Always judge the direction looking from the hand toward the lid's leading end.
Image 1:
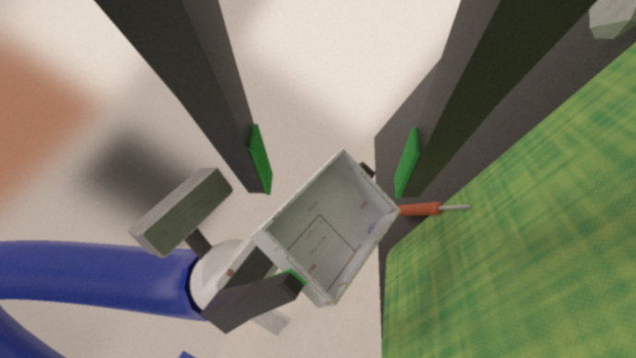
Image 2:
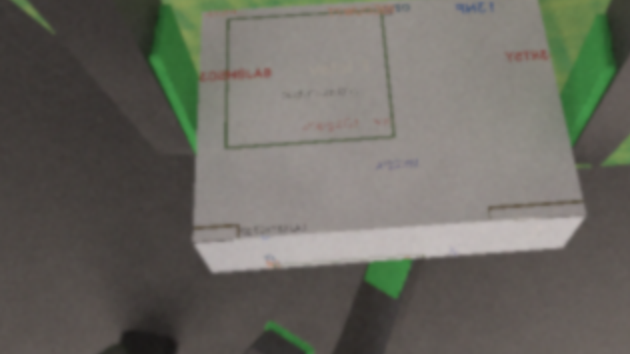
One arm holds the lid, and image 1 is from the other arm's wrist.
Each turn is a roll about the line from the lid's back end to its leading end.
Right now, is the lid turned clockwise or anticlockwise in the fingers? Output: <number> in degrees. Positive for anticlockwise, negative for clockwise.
6

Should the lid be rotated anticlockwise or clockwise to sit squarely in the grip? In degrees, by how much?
clockwise, 6°
